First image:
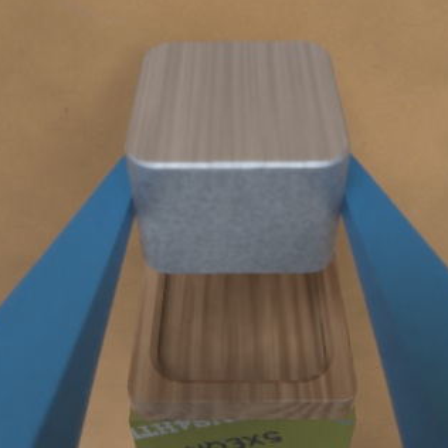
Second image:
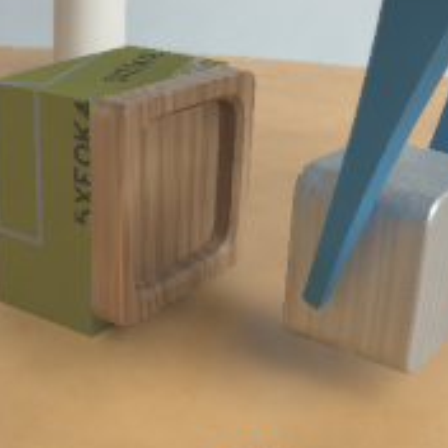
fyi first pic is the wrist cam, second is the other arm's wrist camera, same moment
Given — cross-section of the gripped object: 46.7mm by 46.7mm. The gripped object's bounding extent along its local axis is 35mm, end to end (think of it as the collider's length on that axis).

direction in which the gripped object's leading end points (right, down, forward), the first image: [0.01, 0.78, 0.63]
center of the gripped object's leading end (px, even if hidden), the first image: [237, 201]
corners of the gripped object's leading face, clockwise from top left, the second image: [295, 169], [376, 132], [359, 280], [281, 336]
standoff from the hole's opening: 45 mm
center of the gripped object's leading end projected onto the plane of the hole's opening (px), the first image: [238, 301]
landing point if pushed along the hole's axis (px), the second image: [193, 191]
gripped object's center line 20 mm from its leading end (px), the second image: [399, 250]
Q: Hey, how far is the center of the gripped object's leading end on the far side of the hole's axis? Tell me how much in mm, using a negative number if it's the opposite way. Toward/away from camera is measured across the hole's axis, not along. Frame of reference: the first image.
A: 0
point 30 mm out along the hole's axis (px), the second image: [281, 218]
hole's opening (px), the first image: [240, 299]
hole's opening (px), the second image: [191, 193]
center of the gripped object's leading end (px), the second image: [331, 230]
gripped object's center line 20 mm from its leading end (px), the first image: [237, 144]
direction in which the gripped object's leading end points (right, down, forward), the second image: [-0.84, -0.33, 0.43]
